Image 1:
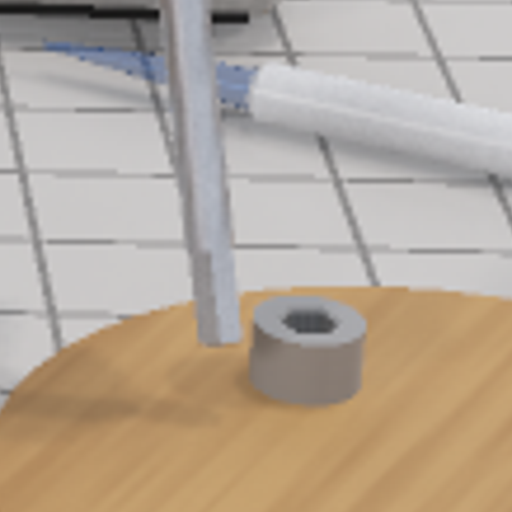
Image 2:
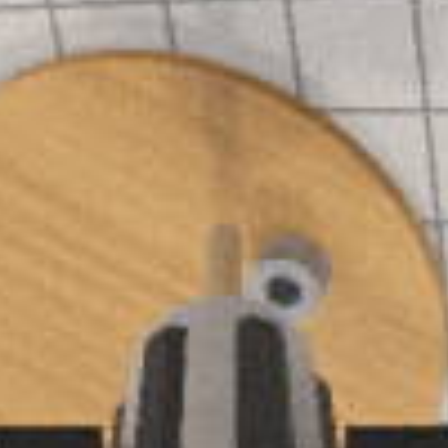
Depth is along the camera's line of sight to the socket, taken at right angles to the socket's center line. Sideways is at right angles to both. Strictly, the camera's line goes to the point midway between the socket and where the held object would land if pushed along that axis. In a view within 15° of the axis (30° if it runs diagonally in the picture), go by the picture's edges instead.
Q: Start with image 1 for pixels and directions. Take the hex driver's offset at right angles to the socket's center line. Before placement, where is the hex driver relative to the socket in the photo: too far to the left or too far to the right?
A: It's too far to the left.
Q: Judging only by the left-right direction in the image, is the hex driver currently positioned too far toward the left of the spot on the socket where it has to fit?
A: Yes
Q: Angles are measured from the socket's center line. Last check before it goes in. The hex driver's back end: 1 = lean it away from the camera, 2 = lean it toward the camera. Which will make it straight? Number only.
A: 2
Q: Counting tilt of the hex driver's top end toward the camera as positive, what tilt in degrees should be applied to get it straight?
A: 17°
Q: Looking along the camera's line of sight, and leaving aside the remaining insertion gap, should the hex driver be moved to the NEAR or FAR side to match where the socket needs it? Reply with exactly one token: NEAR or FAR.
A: FAR
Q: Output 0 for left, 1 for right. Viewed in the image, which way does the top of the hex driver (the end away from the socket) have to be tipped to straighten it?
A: 1
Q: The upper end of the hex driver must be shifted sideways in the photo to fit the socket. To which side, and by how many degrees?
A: Right, 10°
